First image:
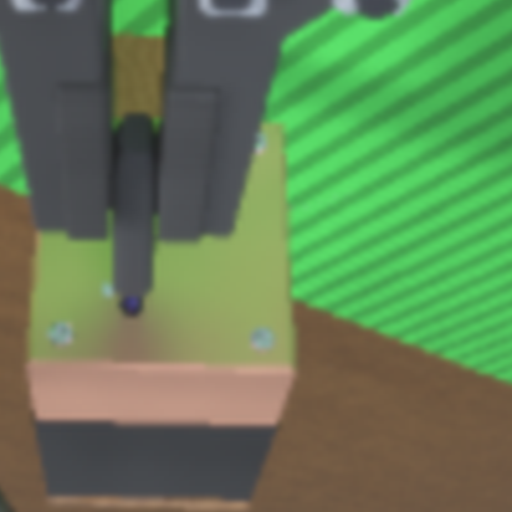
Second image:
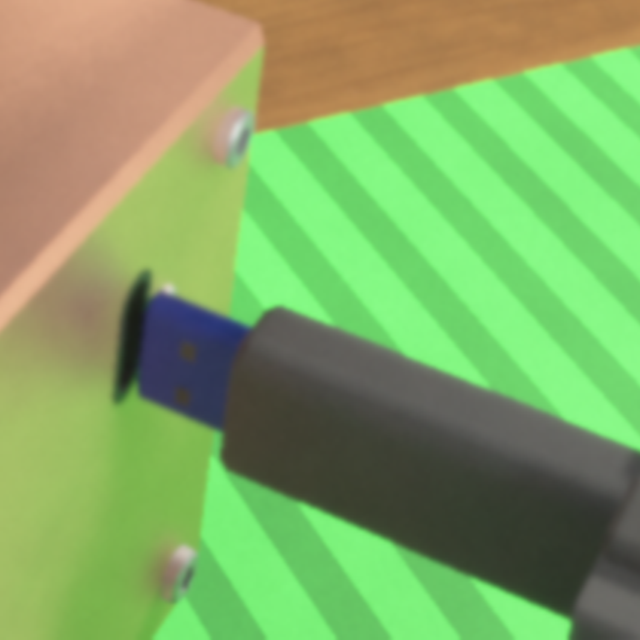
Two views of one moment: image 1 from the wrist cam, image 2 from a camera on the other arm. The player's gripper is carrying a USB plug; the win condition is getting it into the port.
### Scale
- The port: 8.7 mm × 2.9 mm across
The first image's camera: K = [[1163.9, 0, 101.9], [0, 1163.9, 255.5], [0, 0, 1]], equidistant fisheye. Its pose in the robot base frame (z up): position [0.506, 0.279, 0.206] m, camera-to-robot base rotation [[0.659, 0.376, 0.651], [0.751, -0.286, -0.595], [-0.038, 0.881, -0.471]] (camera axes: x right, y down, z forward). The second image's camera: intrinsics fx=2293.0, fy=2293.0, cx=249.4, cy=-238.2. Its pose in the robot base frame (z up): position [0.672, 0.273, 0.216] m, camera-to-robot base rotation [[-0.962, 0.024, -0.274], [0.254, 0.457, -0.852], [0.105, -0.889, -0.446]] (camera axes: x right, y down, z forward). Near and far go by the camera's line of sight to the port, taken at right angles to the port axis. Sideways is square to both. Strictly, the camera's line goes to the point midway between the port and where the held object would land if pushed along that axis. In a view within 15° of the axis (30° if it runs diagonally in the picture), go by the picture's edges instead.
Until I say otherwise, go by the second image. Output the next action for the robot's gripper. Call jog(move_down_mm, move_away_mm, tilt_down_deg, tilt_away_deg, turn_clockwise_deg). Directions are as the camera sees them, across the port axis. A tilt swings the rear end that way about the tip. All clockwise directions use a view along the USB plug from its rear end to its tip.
jog(0.0, 0.0, 0, 0, 0)
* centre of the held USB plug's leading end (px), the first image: (132, 288)
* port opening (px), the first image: (132, 291)
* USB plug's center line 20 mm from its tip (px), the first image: (133, 229)
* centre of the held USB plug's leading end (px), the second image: (148, 343)
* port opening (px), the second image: (132, 336)
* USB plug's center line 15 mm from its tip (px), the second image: (363, 433)
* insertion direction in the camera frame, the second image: [-0.89, -0.28, 0.35]
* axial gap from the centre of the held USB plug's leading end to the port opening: 1.2 mm
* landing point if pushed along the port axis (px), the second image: (132, 336)
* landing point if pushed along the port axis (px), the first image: (132, 291)
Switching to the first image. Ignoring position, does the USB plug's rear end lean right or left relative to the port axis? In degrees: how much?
0°
